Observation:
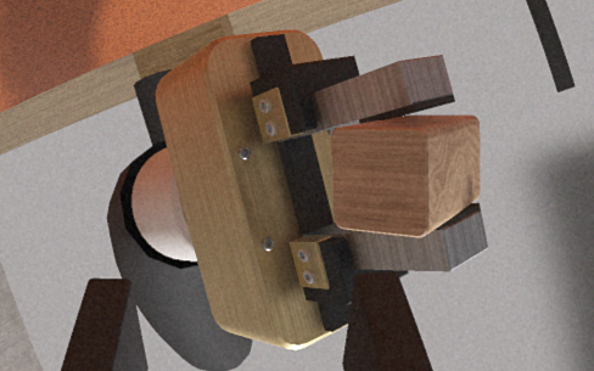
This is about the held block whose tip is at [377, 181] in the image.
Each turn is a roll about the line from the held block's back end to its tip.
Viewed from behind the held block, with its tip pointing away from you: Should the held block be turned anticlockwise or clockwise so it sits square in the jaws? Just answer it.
clockwise

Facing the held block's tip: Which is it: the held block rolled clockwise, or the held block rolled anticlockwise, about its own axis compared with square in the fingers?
clockwise

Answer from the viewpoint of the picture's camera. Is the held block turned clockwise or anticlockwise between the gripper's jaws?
clockwise

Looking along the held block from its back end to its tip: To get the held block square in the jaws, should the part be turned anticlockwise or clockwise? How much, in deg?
clockwise, 13 degrees
